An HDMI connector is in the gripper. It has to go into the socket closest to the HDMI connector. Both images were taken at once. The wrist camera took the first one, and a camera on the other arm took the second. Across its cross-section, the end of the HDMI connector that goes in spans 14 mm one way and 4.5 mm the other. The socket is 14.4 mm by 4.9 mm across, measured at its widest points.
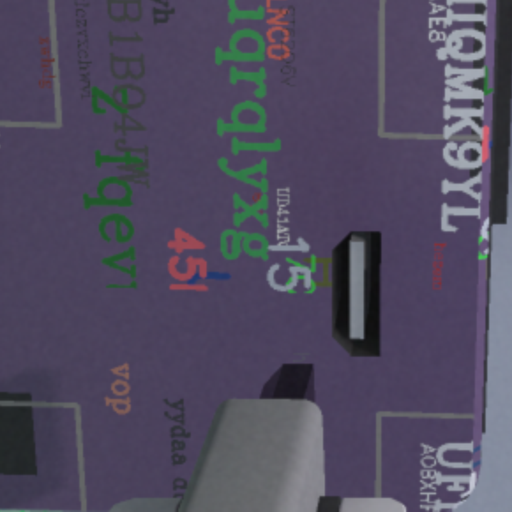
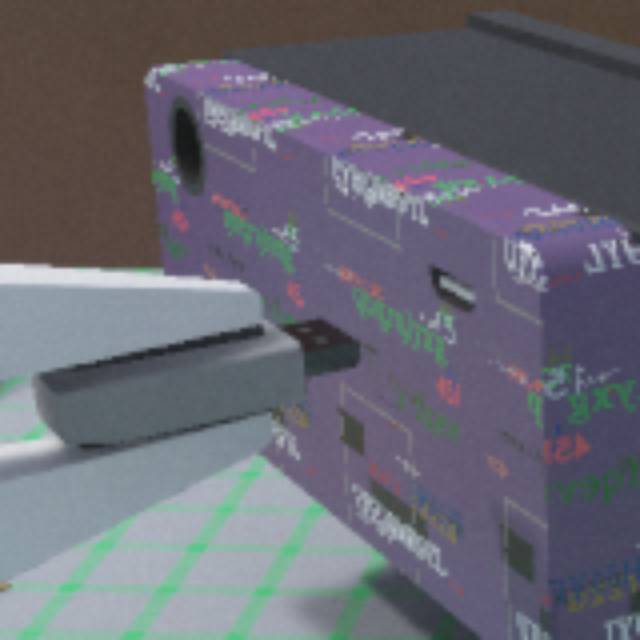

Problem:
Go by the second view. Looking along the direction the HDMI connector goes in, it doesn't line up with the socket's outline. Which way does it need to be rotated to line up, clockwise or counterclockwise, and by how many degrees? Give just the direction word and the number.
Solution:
clockwise 1.9

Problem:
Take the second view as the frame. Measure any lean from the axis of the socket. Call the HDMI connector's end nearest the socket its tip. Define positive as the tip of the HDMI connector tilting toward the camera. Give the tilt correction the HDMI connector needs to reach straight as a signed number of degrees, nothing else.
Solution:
-2.3

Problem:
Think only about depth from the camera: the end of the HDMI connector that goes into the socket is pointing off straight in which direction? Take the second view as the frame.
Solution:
Toward the camera

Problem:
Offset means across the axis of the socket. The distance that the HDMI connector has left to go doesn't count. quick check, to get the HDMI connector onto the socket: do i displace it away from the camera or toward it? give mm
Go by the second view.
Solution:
away from the camera, 1 mm

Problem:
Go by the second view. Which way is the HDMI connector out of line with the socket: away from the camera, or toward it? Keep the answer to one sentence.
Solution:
It is out of line toward the camera.

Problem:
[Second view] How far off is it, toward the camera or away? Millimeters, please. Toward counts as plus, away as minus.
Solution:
+1 mm

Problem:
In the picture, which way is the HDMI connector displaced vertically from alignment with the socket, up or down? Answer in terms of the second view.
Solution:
Down

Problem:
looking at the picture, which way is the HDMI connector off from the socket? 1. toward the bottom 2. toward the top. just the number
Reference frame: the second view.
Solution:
1

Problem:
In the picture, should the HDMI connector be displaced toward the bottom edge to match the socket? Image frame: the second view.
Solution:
No
